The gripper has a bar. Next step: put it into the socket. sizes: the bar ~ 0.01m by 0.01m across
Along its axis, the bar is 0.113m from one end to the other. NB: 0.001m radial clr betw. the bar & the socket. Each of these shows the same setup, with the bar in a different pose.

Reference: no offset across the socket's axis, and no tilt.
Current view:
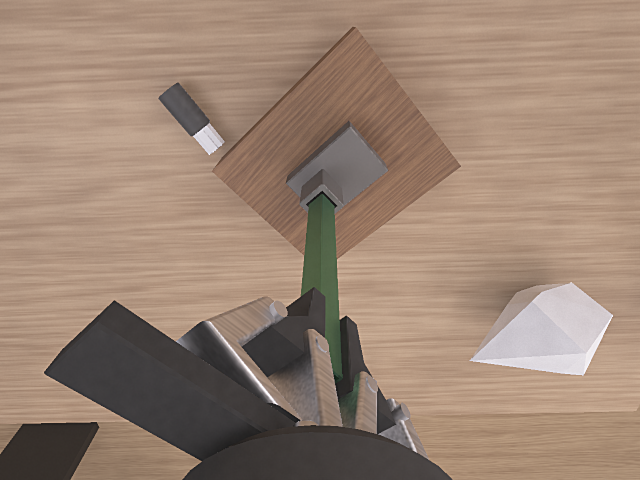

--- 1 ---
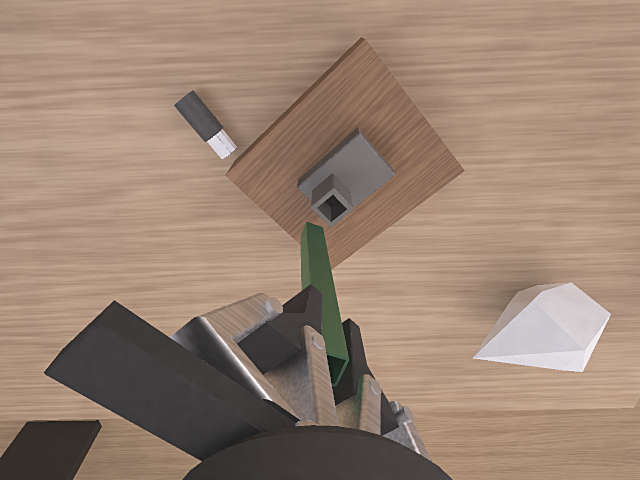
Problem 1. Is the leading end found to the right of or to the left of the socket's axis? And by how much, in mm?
left, 10.9 mm

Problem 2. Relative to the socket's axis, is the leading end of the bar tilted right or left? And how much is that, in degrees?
left, 4°

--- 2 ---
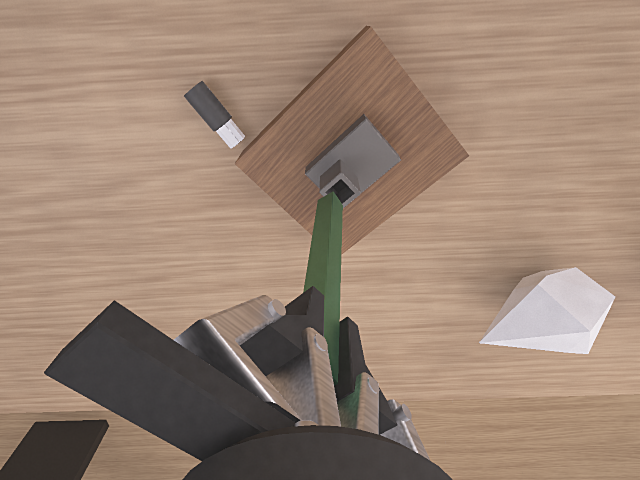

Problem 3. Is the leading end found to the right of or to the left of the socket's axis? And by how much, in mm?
left, 5.6 mm

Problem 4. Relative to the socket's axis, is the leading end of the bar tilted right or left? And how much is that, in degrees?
right, 3°

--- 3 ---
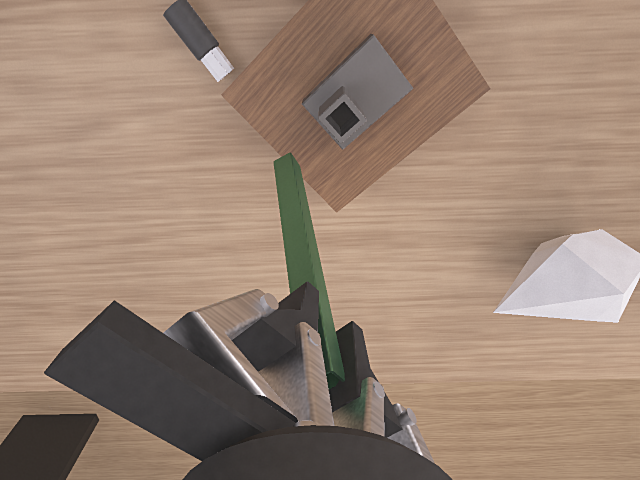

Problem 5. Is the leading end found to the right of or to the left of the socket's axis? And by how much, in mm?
left, 25.0 mm

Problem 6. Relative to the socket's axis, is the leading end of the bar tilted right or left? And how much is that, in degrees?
left, 11°

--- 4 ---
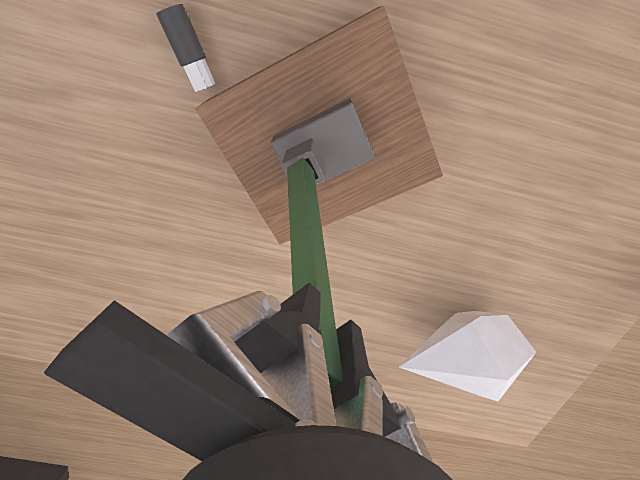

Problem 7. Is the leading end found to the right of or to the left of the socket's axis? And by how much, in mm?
left, 1.6 mm

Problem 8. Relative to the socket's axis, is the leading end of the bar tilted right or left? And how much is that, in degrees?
left, 8°

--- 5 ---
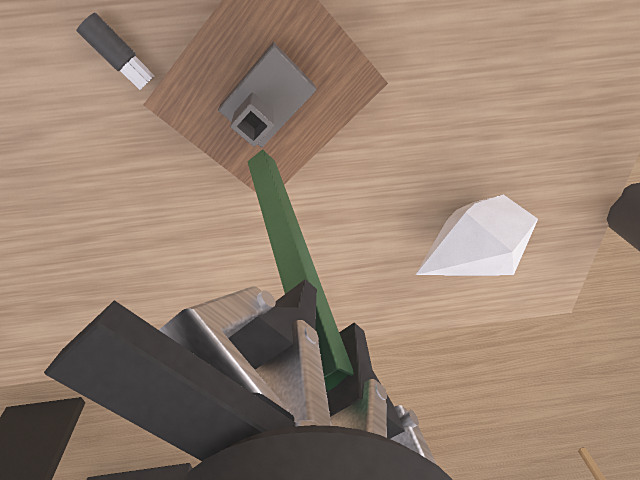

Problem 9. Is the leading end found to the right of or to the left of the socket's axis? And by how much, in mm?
right, 6.5 mm

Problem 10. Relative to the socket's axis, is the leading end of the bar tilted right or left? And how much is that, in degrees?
left, 13°

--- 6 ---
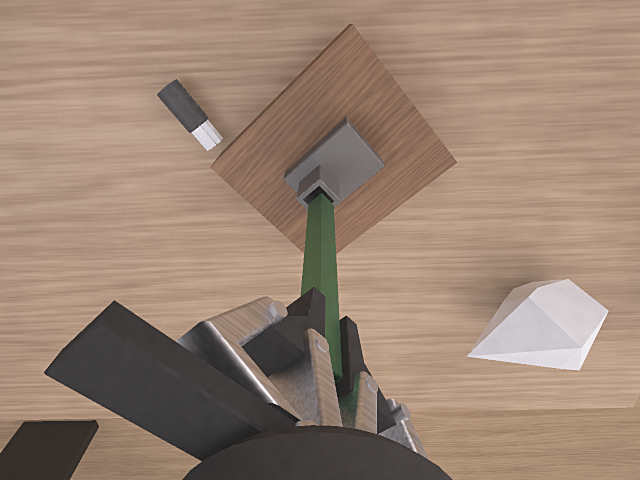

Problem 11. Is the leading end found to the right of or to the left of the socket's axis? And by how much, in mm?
right, 1.4 mm

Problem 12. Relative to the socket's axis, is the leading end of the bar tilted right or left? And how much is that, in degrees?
0°

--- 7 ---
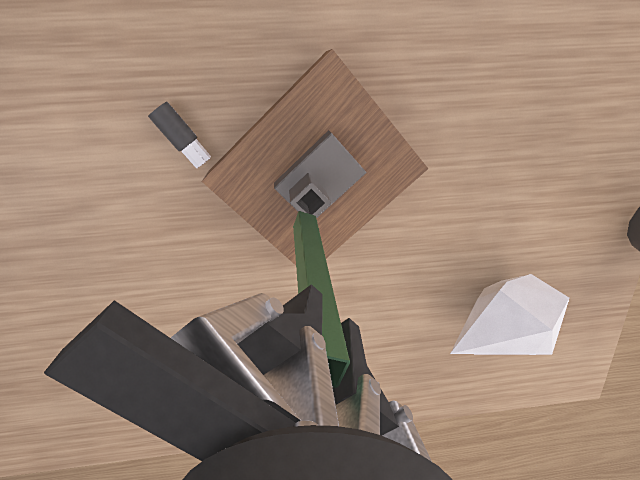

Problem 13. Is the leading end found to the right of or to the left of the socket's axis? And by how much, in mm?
left, 5.8 mm

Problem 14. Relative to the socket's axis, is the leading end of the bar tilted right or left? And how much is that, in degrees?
right, 1°
